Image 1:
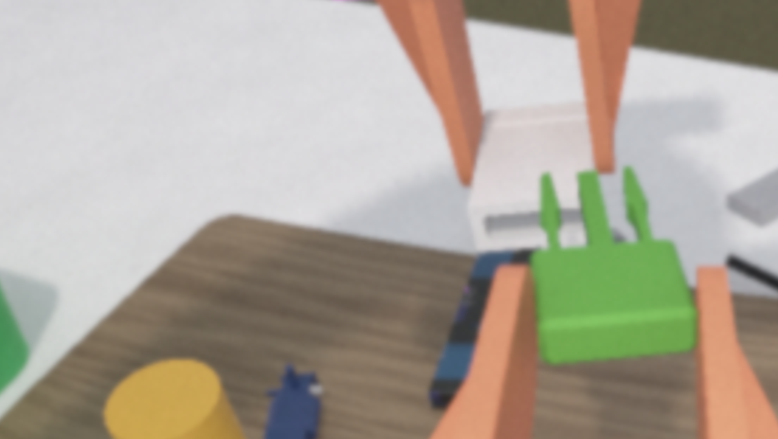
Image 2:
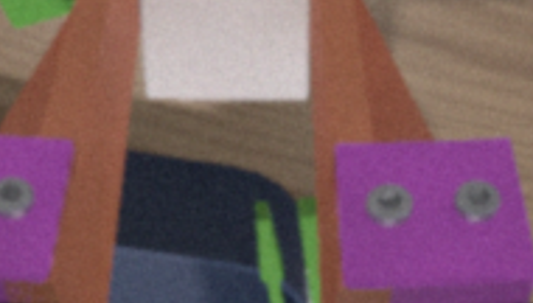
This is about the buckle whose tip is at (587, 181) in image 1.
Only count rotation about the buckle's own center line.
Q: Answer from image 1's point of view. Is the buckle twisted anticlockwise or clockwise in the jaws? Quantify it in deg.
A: 0°
